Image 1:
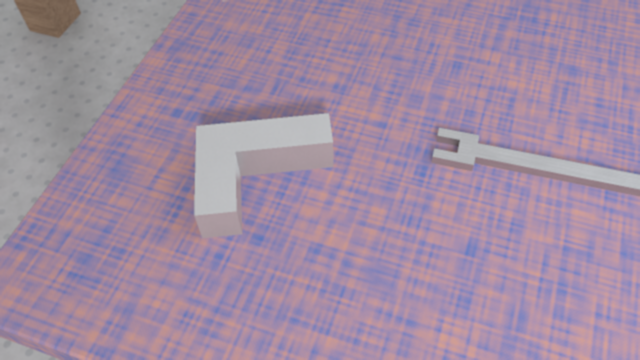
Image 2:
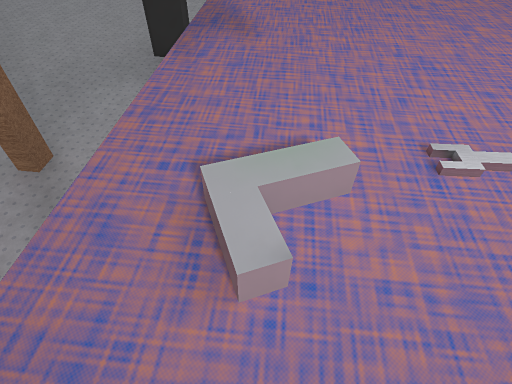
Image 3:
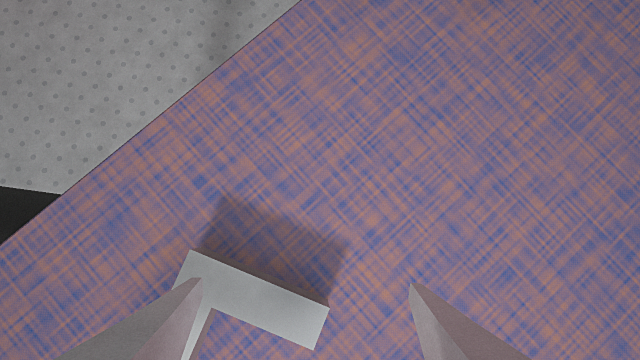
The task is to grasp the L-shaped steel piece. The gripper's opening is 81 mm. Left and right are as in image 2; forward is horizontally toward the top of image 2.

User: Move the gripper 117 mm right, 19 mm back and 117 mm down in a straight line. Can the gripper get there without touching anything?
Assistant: Yes.
